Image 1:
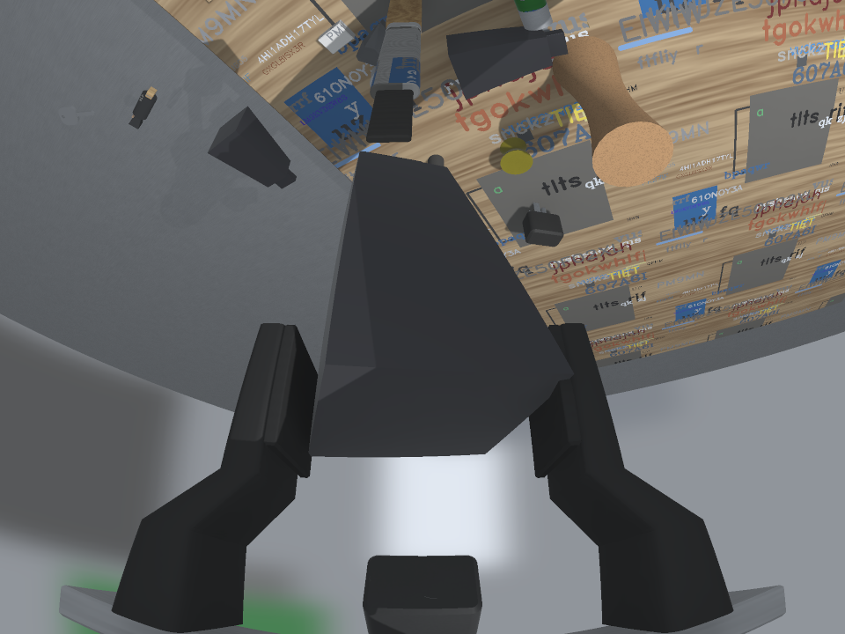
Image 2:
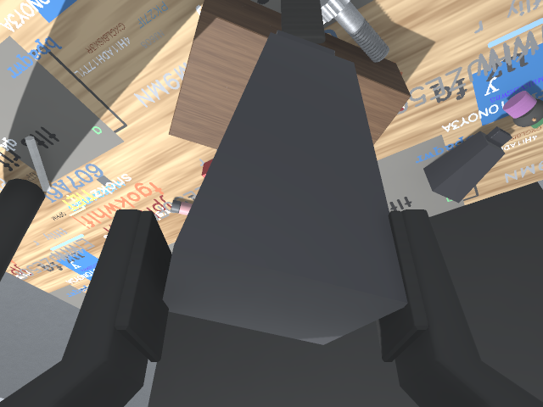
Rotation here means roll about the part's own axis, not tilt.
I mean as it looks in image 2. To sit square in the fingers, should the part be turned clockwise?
no
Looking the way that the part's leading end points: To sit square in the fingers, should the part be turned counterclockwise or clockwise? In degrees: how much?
17 deg counterclockwise
